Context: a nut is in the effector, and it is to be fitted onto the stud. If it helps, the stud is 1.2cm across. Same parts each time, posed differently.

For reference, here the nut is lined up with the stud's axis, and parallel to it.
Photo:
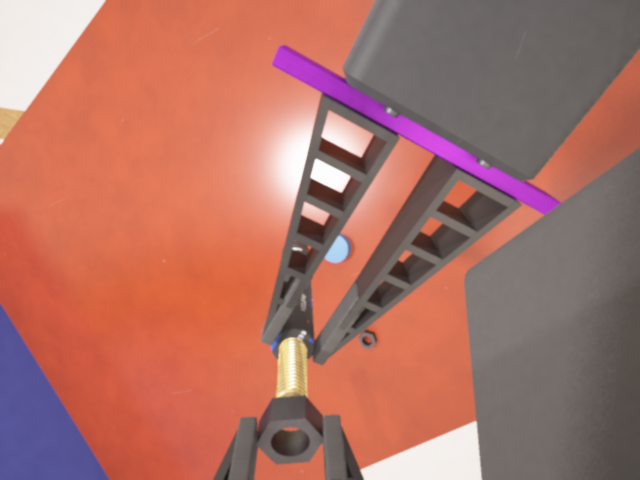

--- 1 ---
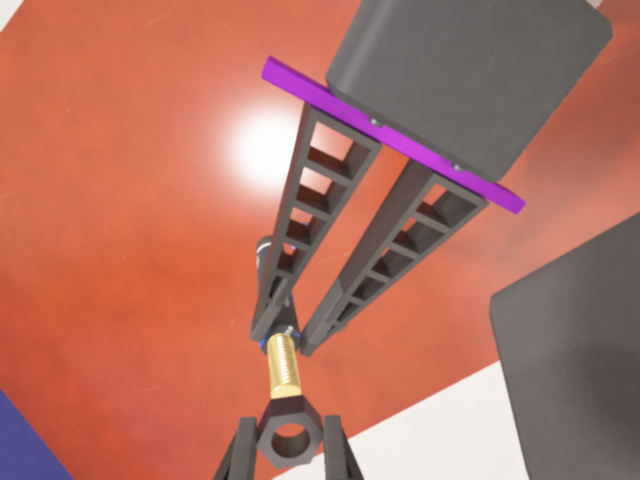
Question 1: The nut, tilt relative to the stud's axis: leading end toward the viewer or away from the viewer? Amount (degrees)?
13 deg away
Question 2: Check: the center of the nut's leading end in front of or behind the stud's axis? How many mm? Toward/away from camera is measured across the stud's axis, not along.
3.4 mm in front

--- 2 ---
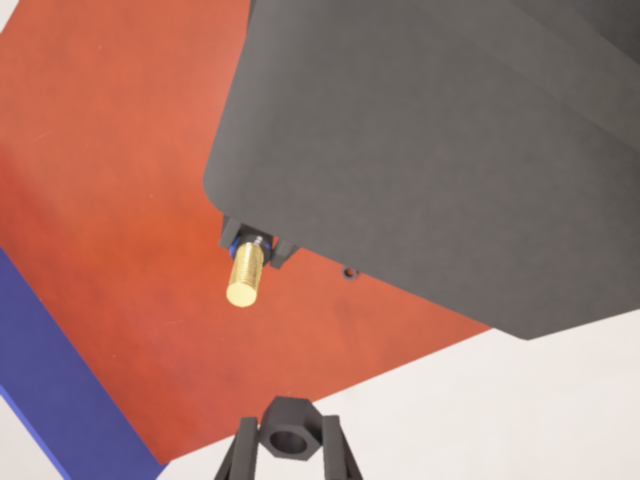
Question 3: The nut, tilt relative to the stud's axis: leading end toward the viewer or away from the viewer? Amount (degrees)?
3 deg toward
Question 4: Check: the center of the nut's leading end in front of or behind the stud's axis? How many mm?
22.2 mm behind
